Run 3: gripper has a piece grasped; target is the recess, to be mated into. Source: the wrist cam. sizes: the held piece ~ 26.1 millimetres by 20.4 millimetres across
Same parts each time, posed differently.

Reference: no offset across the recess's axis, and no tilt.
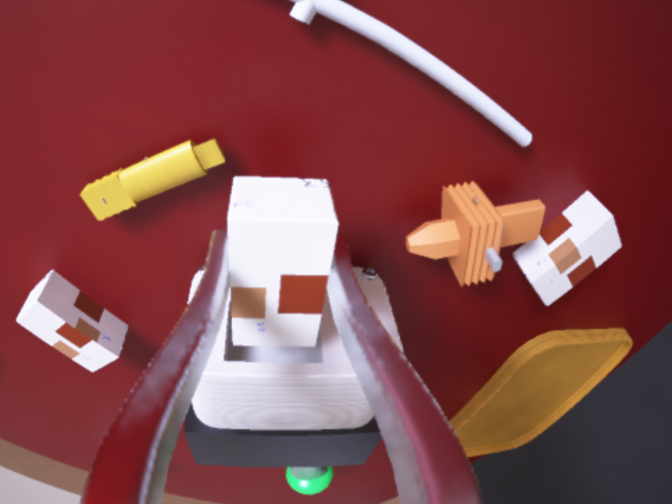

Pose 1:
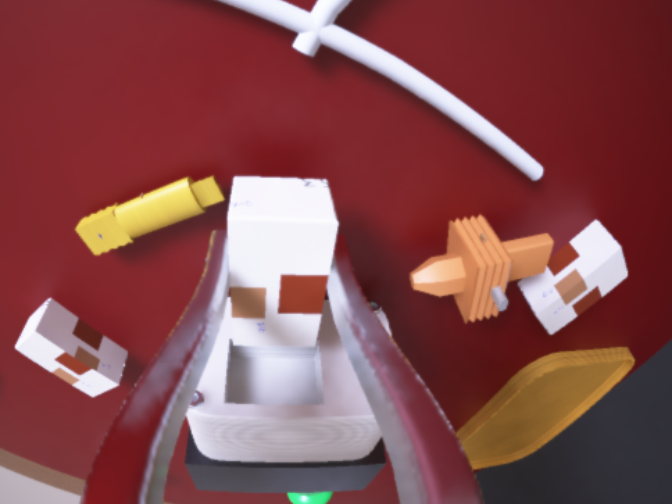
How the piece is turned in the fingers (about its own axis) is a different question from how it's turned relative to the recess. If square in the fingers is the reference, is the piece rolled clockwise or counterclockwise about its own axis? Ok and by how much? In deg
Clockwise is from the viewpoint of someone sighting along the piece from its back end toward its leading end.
0 degrees
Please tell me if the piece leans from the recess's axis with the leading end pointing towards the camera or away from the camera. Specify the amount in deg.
0 degrees
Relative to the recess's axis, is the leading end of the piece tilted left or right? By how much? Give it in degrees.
0 degrees
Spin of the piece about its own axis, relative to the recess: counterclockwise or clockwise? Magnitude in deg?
0 degrees
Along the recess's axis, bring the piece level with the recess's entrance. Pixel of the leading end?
(272, 344)

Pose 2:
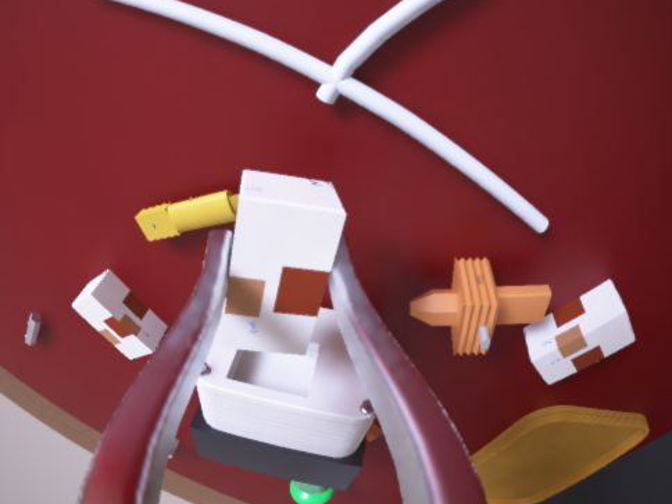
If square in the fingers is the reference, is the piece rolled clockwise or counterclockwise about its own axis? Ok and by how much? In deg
counterclockwise, 1 degree
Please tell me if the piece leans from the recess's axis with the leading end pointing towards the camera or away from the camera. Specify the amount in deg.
towards, 10 degrees
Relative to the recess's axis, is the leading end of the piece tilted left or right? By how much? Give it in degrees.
left, 7 degrees
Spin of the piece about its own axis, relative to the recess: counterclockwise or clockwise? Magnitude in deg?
counterclockwise, 15 degrees
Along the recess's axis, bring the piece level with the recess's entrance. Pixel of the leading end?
(261, 381)

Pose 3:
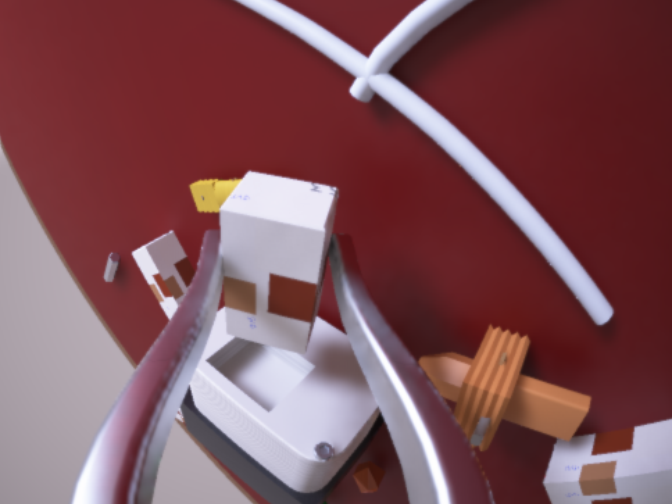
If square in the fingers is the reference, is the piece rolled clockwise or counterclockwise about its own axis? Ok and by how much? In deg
clockwise, 17 degrees
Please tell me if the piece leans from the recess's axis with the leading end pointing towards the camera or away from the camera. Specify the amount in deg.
0 degrees
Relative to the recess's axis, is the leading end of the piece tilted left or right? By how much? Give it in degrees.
0 degrees
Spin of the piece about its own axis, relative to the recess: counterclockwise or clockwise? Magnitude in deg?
counterclockwise, 24 degrees
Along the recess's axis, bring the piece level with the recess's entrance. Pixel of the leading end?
(271, 361)

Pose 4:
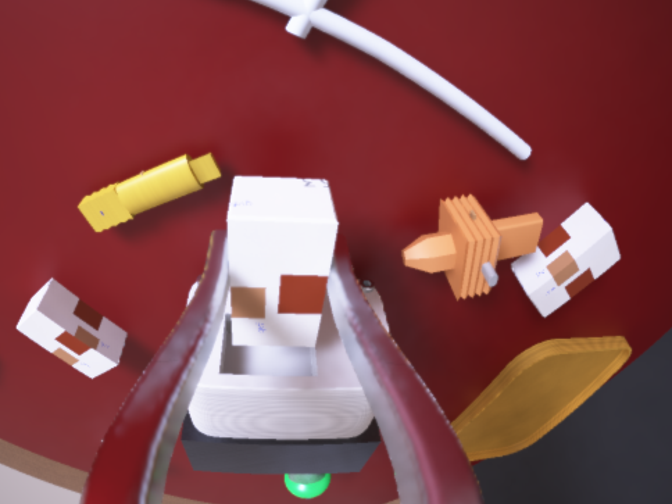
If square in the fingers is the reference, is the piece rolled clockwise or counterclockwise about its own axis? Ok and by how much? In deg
0 degrees
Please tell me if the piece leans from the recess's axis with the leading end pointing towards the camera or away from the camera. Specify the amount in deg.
0 degrees
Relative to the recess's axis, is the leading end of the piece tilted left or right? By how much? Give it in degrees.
0 degrees
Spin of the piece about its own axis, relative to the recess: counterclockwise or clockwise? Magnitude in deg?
0 degrees
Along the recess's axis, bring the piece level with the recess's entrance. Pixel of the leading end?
(272, 338)

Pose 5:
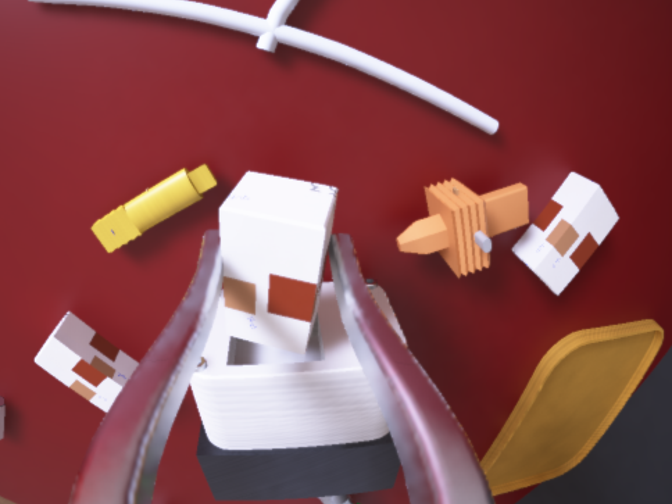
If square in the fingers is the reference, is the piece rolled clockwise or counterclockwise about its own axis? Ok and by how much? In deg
clockwise, 17 degrees
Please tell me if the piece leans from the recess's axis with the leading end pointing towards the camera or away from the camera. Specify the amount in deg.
away, 13 degrees
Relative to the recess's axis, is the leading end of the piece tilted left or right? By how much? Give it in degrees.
left, 6 degrees
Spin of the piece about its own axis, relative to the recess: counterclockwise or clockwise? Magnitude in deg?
clockwise, 17 degrees
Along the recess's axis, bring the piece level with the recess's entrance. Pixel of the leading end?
(275, 340)

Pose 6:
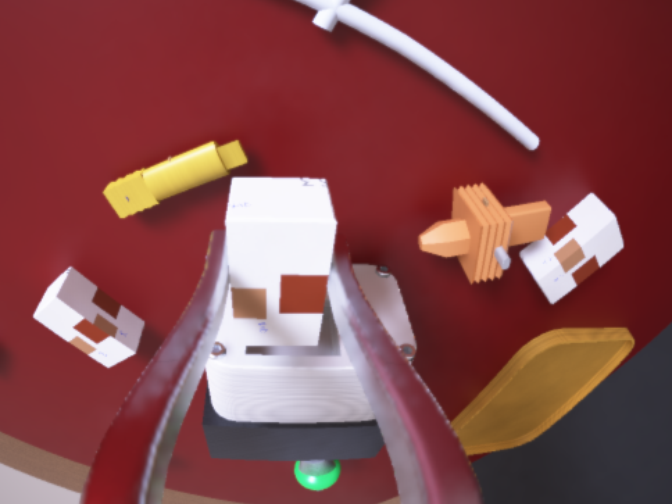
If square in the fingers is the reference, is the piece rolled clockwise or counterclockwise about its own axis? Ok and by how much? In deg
0 degrees
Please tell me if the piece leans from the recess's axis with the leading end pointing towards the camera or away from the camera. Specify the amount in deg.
0 degrees
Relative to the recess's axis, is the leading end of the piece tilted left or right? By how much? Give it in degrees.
right, 1 degree
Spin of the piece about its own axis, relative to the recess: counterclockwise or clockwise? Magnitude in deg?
counterclockwise, 1 degree
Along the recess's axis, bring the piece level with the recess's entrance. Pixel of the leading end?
(275, 334)

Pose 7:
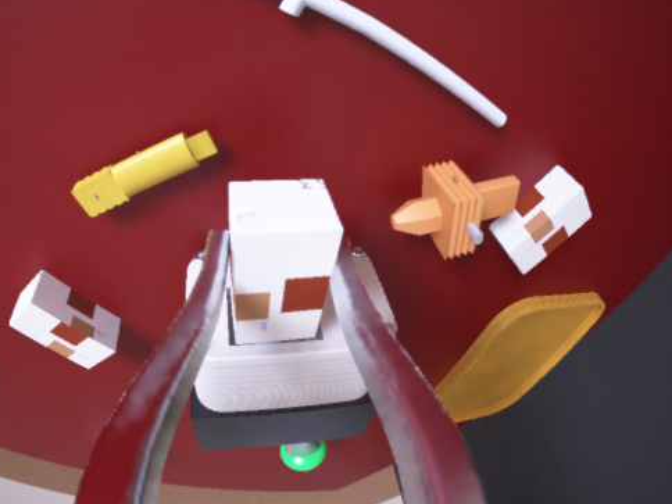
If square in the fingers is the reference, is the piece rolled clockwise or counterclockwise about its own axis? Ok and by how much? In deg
counterclockwise, 8 degrees
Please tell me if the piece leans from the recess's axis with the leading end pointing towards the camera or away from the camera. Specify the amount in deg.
away, 3 degrees
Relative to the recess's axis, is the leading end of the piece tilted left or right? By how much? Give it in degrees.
left, 1 degree
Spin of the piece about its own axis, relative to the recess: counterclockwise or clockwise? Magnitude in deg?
counterclockwise, 2 degrees
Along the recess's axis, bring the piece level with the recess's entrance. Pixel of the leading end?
(270, 323)
